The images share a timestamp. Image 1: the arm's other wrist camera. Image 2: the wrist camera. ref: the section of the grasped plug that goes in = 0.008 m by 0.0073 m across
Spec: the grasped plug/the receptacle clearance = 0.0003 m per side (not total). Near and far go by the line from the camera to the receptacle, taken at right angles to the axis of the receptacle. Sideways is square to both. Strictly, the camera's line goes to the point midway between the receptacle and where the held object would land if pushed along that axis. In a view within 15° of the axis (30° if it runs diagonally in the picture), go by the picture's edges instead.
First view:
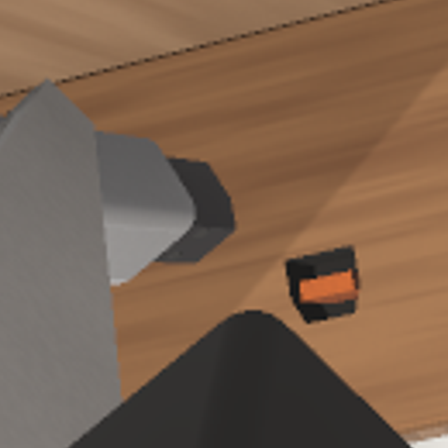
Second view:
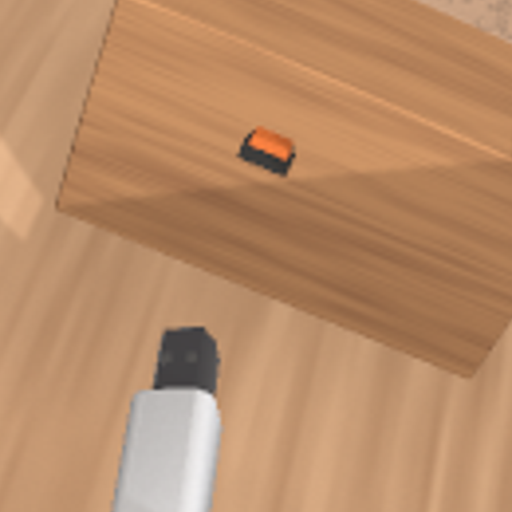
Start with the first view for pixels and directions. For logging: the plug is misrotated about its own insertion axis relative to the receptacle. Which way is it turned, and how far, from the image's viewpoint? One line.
counterclockwise 24 degrees
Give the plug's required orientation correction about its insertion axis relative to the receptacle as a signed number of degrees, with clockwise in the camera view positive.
24°
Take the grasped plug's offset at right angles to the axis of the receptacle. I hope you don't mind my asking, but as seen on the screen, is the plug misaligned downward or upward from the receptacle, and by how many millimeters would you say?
Upward, 4.9 mm
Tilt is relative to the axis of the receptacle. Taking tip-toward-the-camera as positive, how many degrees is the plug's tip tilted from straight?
9 degrees
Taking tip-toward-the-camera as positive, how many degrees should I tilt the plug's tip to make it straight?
-9 degrees
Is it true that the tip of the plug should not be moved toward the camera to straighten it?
Yes
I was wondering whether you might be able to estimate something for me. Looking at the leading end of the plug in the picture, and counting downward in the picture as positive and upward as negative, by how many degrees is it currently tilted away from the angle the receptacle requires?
-3°
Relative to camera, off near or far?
Far
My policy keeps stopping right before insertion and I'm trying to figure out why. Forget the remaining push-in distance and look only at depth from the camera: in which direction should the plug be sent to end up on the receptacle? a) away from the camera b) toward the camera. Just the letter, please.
b
